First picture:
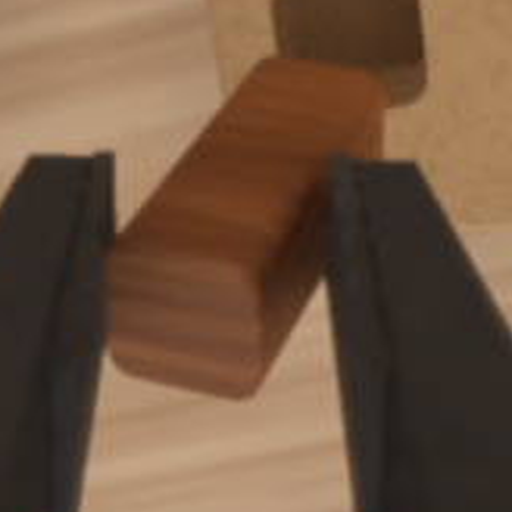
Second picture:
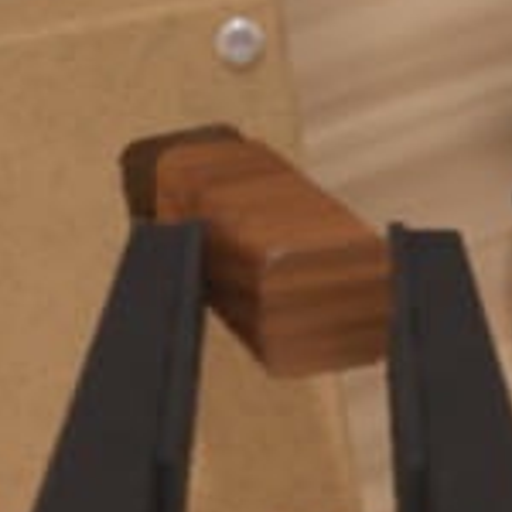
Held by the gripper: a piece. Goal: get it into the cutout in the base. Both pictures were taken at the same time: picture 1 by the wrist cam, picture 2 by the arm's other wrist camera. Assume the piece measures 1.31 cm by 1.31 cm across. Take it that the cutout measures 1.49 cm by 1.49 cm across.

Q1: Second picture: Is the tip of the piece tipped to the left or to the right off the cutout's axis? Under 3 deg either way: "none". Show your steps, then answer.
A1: Tip at (214, 199)
30 mm back along its center line: (311, 291)
If it were straight, that would be at (246, 329)
The difference has a component of 72.4 px to the right
At about 10.61 px/mm, that's 72.4 / 10.61 = 6.8 mm
Its back end leans asin(6.8 / 30) = 13° that way, so its tip points to the left
Final answer: left

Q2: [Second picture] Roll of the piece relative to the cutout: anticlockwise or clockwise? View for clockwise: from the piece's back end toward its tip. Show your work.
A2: Across its tip, its midline runs from (160, 205) to (266, 192)
Matched to the cutout, that would run from (161, 214) to (265, 184)
So it's rolled about 9° clockwise
Final answer: clockwise

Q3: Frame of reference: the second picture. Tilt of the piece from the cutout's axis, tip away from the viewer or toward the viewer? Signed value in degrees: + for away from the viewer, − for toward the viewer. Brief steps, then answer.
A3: Tip at (214, 199)
30 mm back along its center line: (311, 291)
If it were straight, that would be at (246, 329)
The difference has a component of 17.2 px toward the viewer
At about 9.33 px/mm, that's 17.2 / 9.33 = 1.8 mm
Its back end leans asin(1.8 / 30) = 3° that way, so its tip points away from the viewer
Final answer: 3

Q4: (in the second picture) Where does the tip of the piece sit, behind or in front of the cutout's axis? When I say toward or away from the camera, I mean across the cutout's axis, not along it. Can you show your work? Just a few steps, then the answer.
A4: The second picture: tip at (214, 199), cutout at (189, 189)
The first picture: tip at (319, 121), cutout at (349, 42)
Let g be the gap along the axis, d the offset away from the second picture's camera, and s the offset to the right in the second picture
s ≈ 2.4 mm
In the second picture it looks 1.6 mm out along the axis: 0.41 g + 0.91 d - 0.01 s = 1.6
In the first picture it looks 8.0 mm out along the axis: 0.36 g - 0.86 d + 0.36 s = 8.0
Solving: g = 11.6 mm, d = -3.4 mm
Final answer: in front

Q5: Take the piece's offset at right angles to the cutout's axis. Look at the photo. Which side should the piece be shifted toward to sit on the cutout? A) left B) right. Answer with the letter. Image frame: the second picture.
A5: A

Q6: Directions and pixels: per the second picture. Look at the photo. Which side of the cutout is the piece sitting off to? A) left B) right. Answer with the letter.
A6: B
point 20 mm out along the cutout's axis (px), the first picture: (329, 120)
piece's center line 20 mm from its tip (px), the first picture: (245, 229)
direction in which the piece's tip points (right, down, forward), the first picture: [0.35, -0.46, 0.81]
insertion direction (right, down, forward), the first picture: [0.15, -0.39, 0.91]
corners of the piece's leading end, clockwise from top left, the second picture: (158, 152), (265, 139), (267, 244), (162, 258)
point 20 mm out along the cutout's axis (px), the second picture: (206, 266)
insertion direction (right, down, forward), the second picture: [-0.17, -0.37, 0.91]
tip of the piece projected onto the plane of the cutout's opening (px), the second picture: (204, 157)
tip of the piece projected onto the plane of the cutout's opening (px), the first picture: (331, 77)

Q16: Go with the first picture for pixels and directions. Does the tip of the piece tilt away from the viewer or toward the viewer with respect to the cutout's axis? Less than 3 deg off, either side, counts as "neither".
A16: toward

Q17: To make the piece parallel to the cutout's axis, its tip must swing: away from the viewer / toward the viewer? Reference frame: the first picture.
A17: away

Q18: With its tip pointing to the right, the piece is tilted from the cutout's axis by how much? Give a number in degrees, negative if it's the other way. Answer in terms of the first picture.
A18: 11

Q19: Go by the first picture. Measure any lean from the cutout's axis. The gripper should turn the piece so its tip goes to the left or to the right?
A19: So the tip goes to the left.

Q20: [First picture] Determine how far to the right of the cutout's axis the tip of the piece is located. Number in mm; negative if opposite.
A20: -0.9

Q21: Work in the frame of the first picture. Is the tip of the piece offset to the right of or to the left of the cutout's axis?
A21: left
